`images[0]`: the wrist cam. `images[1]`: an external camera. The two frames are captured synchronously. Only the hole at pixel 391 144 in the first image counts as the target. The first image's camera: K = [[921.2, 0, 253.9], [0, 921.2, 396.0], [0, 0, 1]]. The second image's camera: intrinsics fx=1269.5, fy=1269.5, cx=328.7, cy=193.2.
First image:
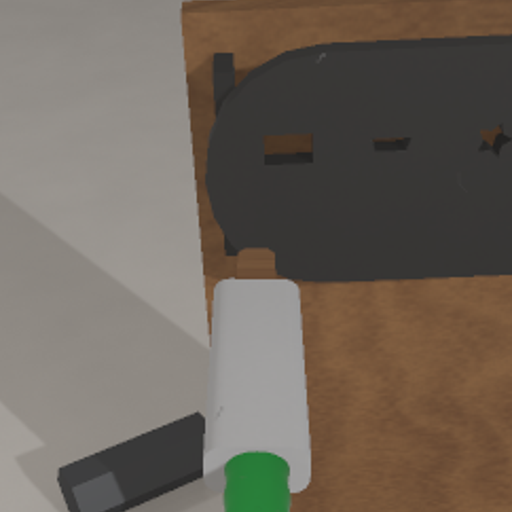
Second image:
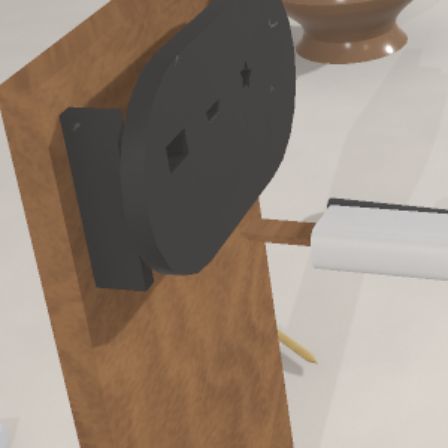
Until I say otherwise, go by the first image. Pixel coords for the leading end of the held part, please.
(256, 251)

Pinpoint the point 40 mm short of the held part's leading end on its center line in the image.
(256, 434)

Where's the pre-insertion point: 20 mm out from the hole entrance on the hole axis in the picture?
(410, 206)

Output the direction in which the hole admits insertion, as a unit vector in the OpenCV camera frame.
[-0.01, -0.62, 0.79]

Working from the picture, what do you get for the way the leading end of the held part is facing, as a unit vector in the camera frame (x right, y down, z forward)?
[0.00, -0.63, 0.78]

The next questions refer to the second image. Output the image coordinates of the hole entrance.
(213, 111)

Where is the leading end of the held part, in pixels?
(244, 229)

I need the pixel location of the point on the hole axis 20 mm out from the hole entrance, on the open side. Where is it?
(328, 115)

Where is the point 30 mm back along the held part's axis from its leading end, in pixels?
(435, 245)

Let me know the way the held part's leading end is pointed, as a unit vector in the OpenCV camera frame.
[-0.95, -0.07, 0.31]

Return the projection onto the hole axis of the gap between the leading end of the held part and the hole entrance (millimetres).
12 mm

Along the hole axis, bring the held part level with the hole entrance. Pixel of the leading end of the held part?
(173, 224)

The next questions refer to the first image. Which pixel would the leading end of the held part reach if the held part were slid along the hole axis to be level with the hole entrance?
(255, 214)

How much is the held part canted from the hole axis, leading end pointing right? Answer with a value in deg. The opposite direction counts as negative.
0.8

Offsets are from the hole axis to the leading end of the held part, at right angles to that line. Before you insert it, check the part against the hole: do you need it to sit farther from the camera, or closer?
Closer

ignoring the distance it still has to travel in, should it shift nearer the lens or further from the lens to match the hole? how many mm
nearer the lens, 7 mm

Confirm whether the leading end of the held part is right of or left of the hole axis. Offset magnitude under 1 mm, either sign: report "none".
Left

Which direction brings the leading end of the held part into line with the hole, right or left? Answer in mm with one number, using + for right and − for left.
22
